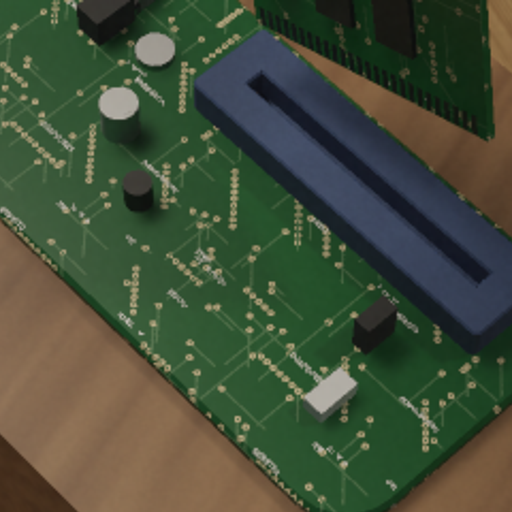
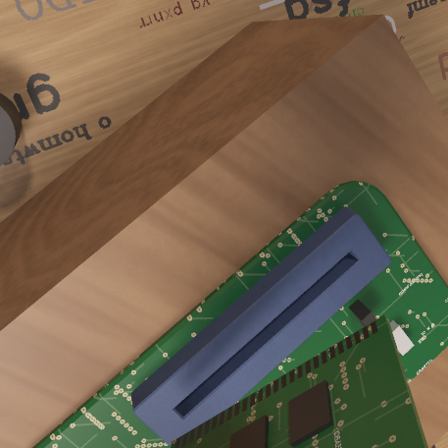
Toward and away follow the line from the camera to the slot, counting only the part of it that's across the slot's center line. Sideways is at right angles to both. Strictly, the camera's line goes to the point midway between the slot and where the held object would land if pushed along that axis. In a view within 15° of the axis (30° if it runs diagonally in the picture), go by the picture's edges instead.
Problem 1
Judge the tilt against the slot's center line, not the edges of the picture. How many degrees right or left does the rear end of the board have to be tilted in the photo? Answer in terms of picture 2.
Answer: 20° right.
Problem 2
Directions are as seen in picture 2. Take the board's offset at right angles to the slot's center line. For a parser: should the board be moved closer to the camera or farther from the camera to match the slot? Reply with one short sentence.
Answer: It should be moved farther from the camera.
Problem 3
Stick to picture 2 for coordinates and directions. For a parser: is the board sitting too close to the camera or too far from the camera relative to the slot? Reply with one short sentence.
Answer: It is too close to the camera.
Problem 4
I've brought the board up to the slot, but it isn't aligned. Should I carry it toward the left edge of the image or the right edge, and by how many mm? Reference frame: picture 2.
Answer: The right edge, 4.6 mm
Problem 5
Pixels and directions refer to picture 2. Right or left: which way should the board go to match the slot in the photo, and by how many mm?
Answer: Right, 4.6 mm
